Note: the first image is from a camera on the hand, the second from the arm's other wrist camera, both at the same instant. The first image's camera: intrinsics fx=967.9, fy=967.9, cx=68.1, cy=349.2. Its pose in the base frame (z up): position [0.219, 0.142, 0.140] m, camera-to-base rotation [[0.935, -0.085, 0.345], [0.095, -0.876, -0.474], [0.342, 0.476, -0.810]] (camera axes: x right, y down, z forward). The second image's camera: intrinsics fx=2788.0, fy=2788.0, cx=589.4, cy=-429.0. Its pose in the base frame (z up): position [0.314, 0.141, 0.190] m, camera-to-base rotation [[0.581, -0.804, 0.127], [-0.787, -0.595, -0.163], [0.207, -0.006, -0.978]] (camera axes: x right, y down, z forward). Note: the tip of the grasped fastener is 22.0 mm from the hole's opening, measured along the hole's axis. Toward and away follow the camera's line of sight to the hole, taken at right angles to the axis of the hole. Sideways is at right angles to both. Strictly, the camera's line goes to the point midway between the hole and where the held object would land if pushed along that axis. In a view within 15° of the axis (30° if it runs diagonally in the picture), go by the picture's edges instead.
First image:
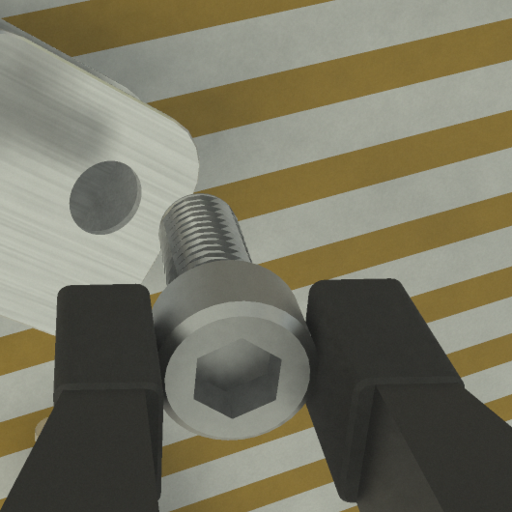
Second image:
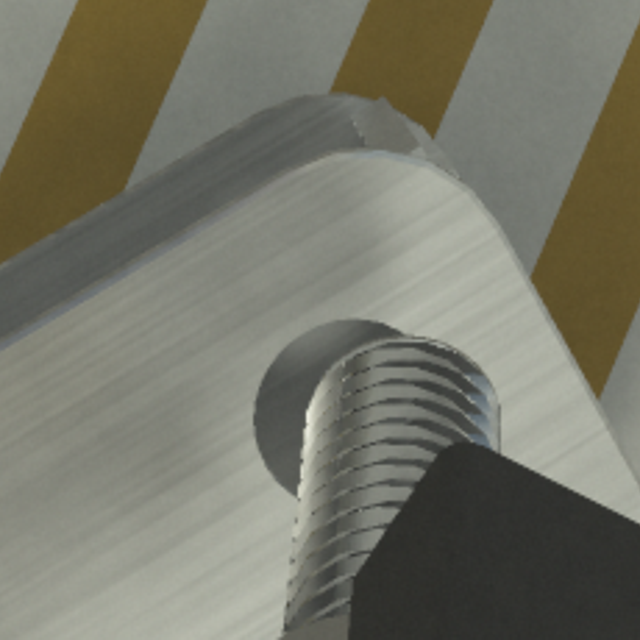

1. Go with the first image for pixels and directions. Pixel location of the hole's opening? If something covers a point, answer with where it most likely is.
(105, 198)
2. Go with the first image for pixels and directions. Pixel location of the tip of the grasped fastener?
(197, 228)
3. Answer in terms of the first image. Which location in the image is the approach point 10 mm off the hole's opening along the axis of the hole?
(129, 220)
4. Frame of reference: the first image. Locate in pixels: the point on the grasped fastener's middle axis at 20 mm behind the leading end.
(213, 290)
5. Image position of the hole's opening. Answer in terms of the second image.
(349, 414)
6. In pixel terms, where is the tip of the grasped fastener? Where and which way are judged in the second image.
(405, 415)
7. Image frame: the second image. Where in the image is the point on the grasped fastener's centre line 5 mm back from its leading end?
(402, 465)
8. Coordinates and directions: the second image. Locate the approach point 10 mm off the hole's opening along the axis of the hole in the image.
(368, 459)
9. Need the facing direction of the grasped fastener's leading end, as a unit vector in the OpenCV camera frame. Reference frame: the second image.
[-0.03, -0.30, 0.95]
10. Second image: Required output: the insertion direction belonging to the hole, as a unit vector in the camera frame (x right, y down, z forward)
[-0.21, 0.01, 0.98]
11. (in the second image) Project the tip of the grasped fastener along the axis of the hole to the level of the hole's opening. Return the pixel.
(359, 321)
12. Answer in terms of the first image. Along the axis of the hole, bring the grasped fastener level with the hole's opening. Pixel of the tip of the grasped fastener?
(138, 179)
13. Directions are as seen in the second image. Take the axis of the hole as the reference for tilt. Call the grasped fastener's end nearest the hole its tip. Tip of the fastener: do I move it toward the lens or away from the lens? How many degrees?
Away from the lens, 12.6°
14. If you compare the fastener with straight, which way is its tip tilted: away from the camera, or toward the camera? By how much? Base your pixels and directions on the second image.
Toward the camera, 12.6 degrees
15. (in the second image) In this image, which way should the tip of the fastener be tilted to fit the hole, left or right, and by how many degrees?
Left, 16.2 degrees
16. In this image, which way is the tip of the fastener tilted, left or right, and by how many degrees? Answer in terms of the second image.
Right, 16.2 degrees
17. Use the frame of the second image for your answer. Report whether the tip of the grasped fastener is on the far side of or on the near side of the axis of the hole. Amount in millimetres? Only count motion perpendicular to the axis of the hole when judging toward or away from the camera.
5 mm to the near side
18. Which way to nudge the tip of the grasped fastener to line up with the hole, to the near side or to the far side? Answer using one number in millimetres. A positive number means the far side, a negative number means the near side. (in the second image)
5
